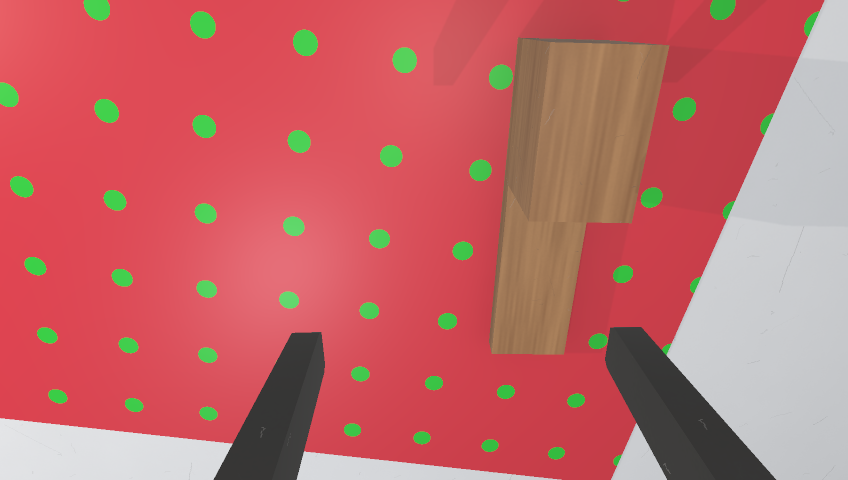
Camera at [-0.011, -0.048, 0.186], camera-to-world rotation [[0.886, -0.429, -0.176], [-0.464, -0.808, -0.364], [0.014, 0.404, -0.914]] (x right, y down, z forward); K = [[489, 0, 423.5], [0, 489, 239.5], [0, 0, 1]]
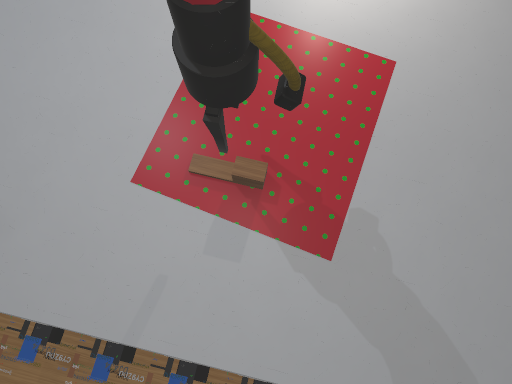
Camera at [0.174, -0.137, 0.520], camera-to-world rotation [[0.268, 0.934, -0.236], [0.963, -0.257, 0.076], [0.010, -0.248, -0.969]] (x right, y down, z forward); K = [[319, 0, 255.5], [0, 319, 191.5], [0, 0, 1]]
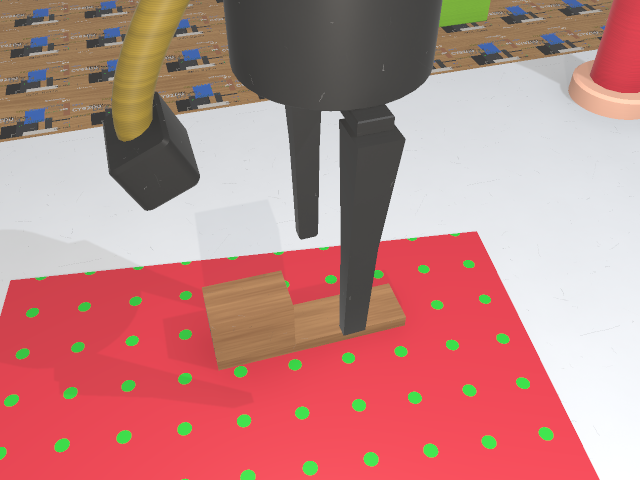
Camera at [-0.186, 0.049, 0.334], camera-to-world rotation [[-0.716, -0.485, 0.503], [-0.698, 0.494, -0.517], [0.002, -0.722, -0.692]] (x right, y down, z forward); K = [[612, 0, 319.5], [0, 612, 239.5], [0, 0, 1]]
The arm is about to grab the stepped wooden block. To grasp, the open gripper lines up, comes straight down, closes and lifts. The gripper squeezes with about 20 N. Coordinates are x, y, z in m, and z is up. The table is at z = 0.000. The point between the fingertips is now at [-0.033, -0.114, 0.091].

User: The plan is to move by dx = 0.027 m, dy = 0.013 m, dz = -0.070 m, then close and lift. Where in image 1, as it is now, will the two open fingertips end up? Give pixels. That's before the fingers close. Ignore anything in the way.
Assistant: [405, 168] and [597, 165]

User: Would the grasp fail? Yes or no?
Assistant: Yes

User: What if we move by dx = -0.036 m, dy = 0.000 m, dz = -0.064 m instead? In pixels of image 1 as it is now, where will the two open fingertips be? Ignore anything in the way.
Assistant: [270, 280] and [452, 277]

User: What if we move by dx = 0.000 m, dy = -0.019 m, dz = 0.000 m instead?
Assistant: [363, 402] and [631, 397]
